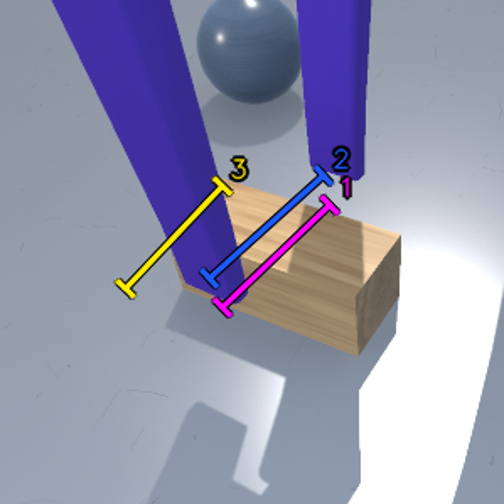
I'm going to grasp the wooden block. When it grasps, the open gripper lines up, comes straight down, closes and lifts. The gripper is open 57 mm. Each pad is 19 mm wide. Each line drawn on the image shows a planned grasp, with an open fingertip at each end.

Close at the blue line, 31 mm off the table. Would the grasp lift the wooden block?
No
